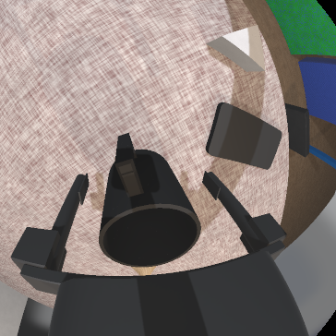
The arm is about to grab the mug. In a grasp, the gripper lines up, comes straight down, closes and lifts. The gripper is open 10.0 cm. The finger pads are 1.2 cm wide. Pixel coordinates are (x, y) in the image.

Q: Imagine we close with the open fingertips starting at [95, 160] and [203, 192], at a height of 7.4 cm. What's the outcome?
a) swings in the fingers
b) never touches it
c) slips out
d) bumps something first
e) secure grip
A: e
